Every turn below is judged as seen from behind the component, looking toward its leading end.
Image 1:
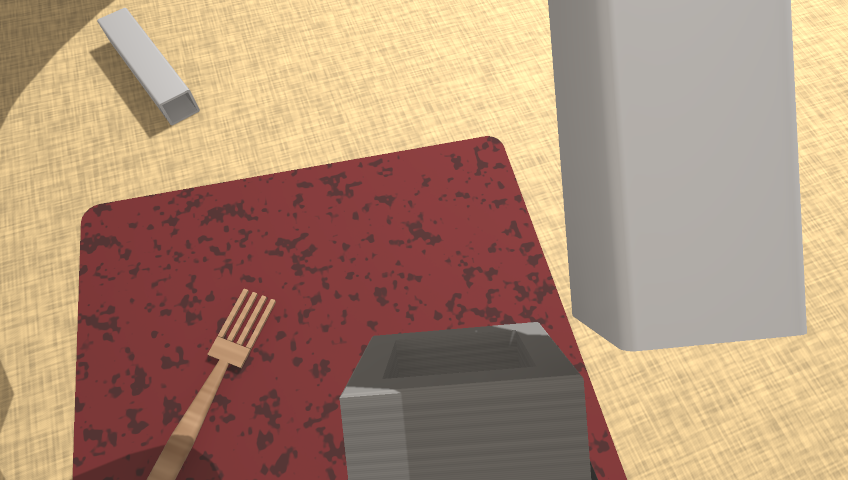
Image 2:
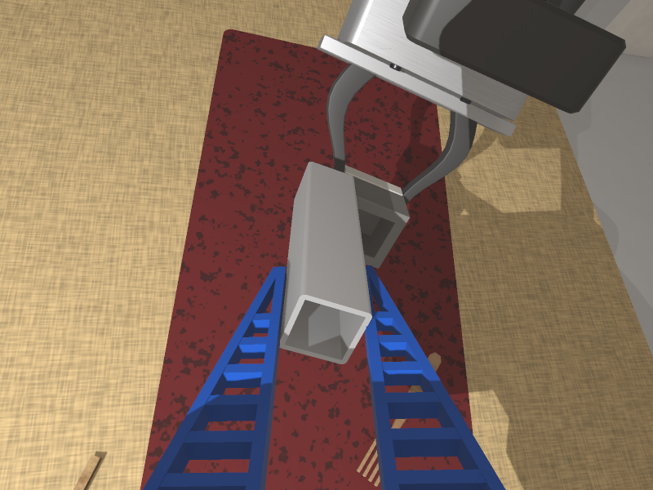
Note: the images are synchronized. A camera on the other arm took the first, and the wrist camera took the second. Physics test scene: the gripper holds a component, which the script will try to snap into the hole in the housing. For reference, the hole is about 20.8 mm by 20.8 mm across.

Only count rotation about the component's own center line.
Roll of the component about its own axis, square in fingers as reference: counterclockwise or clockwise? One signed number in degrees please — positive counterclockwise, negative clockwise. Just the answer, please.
-22
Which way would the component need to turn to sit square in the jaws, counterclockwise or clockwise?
counterclockwise
